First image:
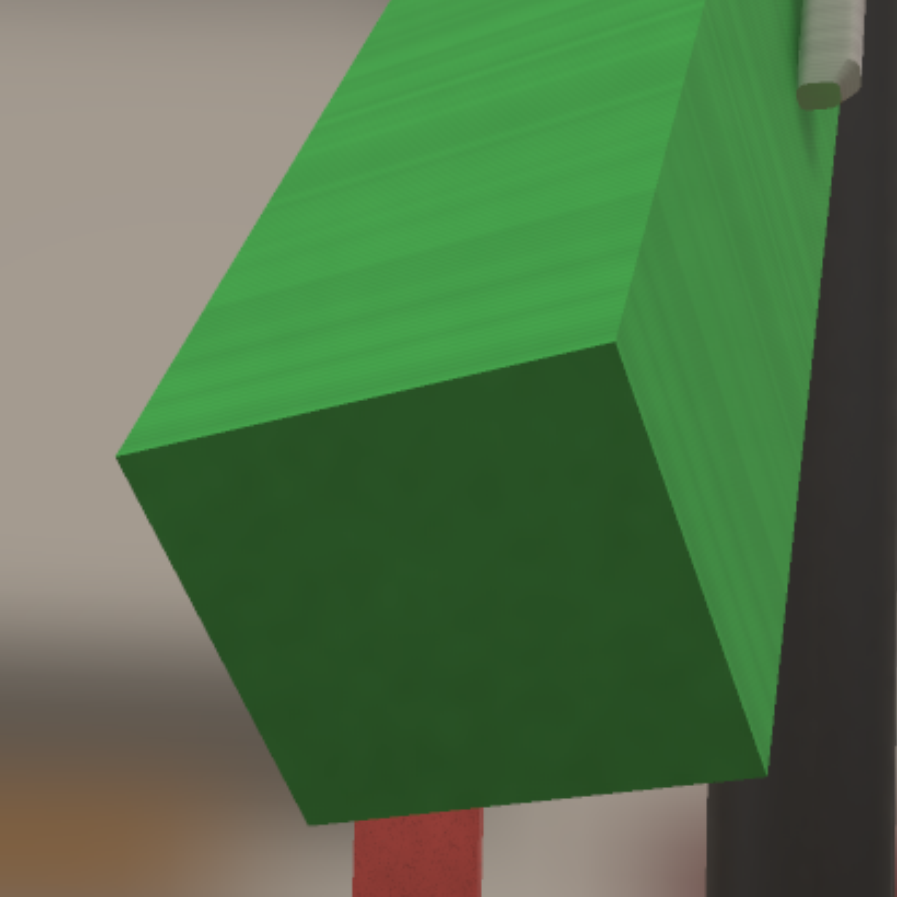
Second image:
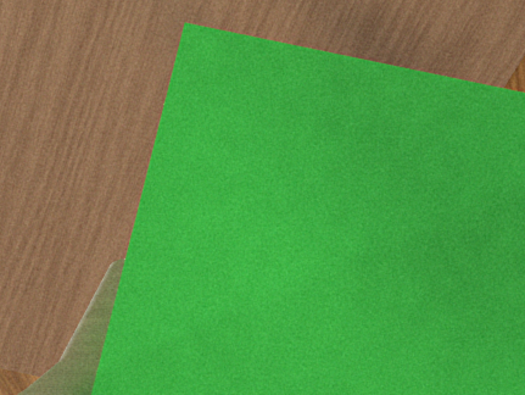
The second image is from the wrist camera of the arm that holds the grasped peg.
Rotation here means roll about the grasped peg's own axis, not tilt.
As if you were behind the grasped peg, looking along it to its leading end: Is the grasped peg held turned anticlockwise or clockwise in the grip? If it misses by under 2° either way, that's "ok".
Clockwise
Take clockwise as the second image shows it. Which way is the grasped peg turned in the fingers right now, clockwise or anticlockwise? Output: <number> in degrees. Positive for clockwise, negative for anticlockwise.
12
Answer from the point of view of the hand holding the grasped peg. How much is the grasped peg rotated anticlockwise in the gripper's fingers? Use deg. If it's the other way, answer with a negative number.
-12
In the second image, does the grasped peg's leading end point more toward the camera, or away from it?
Away
